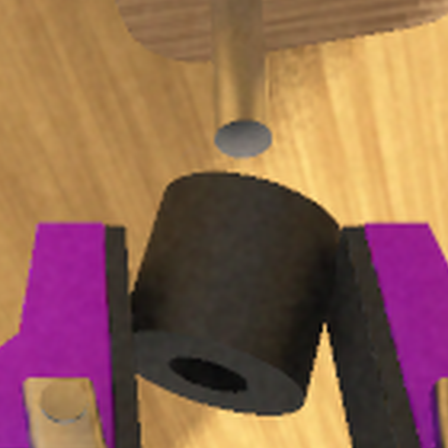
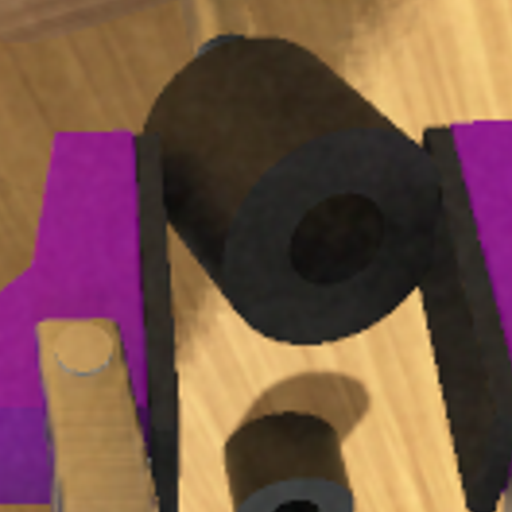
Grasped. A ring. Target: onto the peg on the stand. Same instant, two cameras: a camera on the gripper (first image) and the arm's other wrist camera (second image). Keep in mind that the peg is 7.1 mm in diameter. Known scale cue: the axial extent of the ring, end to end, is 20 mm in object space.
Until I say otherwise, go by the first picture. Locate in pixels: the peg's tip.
(243, 139)
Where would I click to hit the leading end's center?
(252, 218)
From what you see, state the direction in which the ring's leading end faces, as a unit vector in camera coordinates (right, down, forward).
[0.32, -0.84, 0.45]
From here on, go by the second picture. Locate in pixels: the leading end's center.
(240, 136)
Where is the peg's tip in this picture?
(227, 59)
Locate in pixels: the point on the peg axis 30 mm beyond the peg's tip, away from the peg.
(280, 276)
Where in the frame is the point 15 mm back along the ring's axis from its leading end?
(310, 210)
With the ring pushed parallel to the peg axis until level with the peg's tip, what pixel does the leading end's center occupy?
(221, 56)
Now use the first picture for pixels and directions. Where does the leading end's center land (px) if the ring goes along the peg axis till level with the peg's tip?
(247, 142)
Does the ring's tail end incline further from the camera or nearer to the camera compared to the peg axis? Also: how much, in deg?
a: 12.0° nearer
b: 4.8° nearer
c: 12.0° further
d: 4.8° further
c
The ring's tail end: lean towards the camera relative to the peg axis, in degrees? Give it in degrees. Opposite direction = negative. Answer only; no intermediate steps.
-12.0
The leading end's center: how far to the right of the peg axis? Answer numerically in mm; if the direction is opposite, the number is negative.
+1
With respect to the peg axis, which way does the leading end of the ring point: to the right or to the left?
Right
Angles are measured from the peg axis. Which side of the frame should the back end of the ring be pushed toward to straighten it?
Right
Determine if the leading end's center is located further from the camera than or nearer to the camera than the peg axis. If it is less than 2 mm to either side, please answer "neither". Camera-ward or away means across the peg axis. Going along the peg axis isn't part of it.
neither
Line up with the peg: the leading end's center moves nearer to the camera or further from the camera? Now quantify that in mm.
1 mm nearer
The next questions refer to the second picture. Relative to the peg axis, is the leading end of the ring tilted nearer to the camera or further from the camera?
Further
